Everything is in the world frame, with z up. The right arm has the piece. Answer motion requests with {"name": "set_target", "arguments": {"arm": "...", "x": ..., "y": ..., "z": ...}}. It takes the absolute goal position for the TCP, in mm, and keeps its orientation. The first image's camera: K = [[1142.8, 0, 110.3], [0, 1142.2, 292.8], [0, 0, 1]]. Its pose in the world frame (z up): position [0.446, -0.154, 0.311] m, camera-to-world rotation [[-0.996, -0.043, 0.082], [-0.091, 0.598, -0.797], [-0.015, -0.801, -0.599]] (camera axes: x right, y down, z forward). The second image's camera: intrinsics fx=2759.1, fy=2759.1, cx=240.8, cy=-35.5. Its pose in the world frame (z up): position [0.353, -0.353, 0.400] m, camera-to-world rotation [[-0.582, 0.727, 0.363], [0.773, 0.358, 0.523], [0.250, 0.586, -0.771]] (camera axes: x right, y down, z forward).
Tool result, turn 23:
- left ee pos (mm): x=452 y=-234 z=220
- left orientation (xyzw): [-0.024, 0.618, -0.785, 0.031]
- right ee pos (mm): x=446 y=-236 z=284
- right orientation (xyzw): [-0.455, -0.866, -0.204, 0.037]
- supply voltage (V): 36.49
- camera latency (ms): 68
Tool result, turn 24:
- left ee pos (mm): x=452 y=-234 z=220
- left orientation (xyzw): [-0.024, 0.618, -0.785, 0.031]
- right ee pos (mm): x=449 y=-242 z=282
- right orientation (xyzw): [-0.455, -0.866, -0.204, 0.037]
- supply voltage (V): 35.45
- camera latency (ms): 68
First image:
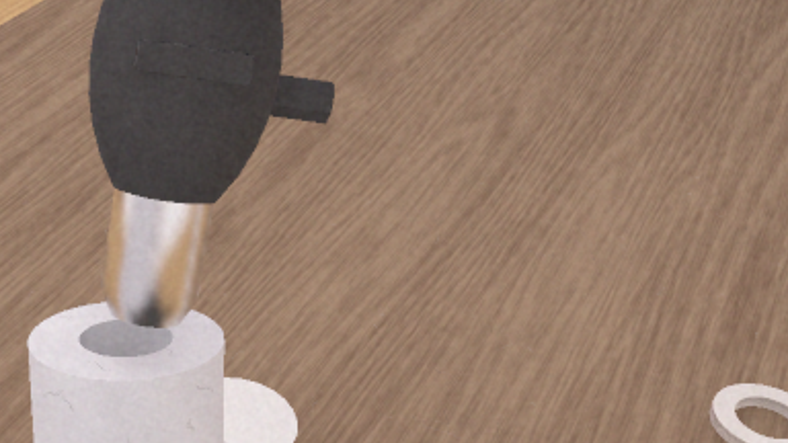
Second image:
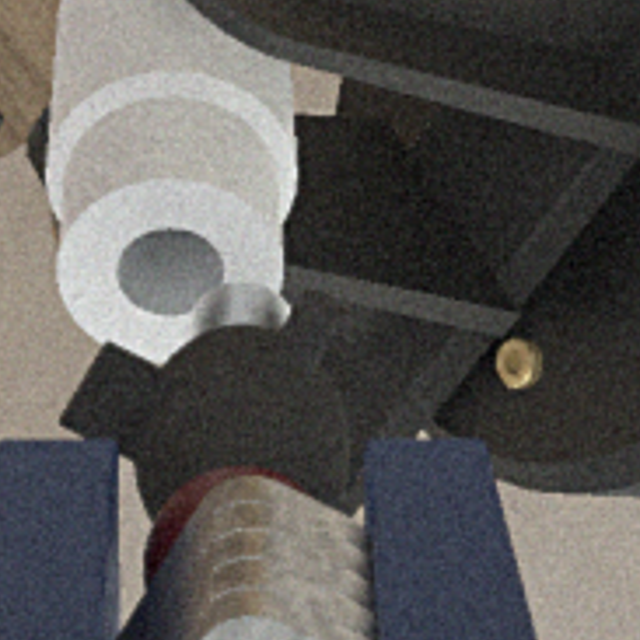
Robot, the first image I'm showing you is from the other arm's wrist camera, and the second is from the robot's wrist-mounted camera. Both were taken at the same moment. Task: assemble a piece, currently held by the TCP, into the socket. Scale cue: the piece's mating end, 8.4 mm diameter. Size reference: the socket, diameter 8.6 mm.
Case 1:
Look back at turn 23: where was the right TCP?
x=446 y=-236 z=284
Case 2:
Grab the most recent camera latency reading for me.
68 ms
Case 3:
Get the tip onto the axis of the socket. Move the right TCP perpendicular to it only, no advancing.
{"name": "set_target", "arguments": {"arm": "right", "x": 451, "y": -247, "z": 281}}
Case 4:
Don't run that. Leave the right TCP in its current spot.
{"name": "set_target", "arguments": {"arm": "right", "x": 449, "y": -242, "z": 282}}
